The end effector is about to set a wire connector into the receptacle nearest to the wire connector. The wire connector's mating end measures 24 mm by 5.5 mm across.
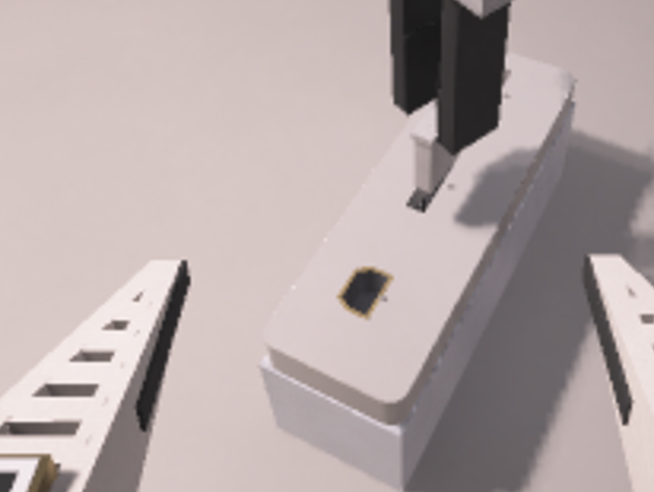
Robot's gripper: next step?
Roll the wire connector 2.3° counterclockwise, as seen from its tail end. Shift the wire connector 3 mm left and 6 mm away from the camera. Then push it straight in.

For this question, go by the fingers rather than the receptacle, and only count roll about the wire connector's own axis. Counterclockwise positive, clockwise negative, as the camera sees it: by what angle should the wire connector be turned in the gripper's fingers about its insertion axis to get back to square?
-21.8°

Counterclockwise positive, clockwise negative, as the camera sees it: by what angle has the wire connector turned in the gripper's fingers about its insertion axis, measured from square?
21.8°
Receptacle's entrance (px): (433, 180)
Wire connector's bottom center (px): (443, 161)
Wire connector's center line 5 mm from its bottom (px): (443, 149)
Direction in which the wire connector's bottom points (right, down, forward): [0.01, 0.69, 0.72]
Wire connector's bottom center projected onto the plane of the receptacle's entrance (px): (441, 197)
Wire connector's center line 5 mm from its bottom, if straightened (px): (443, 149)
